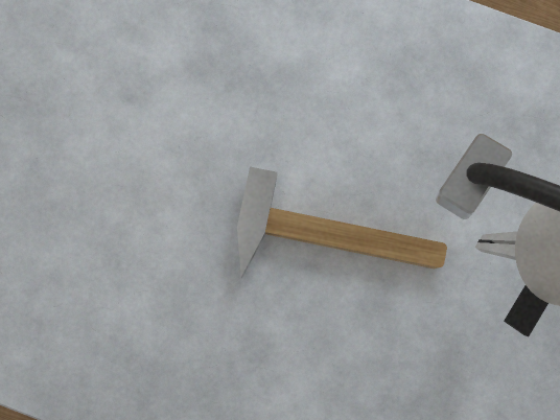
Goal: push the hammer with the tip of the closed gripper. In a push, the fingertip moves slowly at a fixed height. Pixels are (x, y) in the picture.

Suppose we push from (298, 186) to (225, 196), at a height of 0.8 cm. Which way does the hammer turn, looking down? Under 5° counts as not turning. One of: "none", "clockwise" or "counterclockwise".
counterclockwise
